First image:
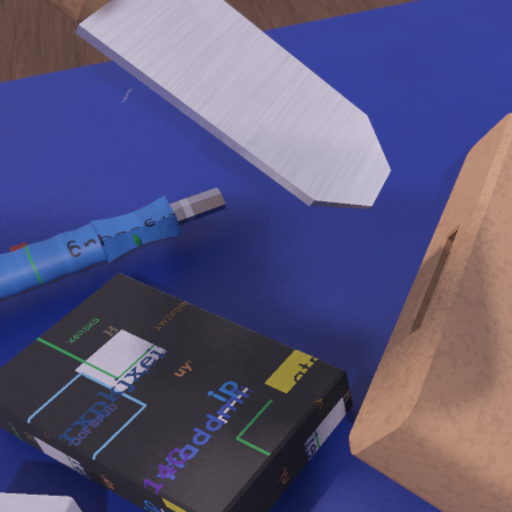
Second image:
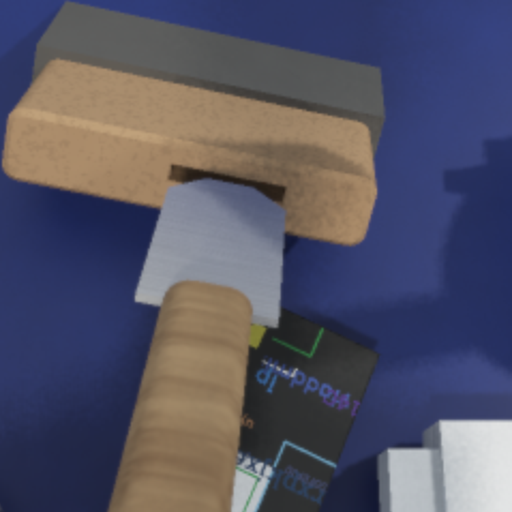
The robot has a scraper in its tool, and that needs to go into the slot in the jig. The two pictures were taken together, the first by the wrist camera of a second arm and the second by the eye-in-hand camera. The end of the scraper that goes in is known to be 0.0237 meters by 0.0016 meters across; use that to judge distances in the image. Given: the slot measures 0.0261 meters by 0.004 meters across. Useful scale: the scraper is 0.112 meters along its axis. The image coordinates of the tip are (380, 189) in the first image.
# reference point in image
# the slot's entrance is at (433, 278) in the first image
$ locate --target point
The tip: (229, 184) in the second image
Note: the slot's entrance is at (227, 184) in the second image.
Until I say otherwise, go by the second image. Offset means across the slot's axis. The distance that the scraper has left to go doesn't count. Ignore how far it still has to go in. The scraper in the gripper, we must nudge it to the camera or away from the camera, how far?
Away from the camera, 9 mm.
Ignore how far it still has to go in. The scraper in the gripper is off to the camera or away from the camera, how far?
To the camera, 9 mm.
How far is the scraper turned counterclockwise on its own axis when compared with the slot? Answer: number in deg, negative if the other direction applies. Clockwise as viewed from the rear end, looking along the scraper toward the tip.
0
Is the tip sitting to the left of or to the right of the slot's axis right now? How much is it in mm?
1 mm right
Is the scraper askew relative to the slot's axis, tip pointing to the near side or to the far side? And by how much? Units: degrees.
0°
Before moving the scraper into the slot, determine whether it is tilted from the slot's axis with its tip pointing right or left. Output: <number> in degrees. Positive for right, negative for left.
0
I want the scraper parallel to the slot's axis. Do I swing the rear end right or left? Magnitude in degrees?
0°
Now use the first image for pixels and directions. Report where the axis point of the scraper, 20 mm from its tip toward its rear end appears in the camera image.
(276, 109)
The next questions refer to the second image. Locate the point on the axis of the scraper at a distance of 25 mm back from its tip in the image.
(218, 245)
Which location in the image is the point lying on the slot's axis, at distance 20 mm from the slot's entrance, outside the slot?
(219, 227)
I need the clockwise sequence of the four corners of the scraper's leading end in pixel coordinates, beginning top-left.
(206, 178), (253, 187), (252, 191), (206, 181)
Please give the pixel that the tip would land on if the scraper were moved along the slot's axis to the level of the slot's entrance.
(235, 149)
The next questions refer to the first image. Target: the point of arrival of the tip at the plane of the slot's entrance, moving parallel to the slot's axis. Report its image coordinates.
(464, 253)
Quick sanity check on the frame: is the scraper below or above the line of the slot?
Above
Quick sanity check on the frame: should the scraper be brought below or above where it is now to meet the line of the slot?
Below
